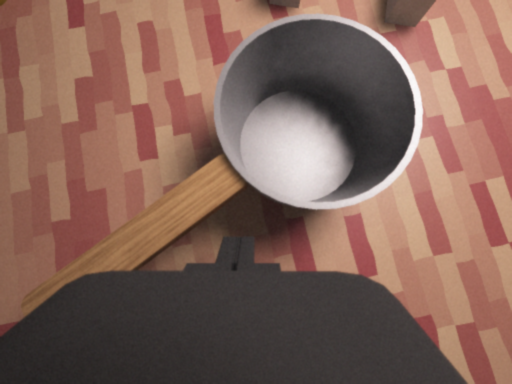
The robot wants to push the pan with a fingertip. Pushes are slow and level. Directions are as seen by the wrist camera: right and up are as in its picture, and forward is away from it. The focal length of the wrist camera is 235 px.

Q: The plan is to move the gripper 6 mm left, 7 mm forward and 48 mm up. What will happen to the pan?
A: It slides, and turns clockwise by about 20° (seen from above).

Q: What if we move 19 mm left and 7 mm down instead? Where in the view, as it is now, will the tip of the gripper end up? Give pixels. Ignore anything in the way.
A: (204, 264)

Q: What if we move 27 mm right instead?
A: (287, 252)

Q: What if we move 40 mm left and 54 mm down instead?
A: (167, 349)

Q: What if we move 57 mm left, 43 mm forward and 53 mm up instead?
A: (166, 166)

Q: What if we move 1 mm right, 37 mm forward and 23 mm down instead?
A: (244, 271)

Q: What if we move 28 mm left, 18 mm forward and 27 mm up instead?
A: (197, 202)
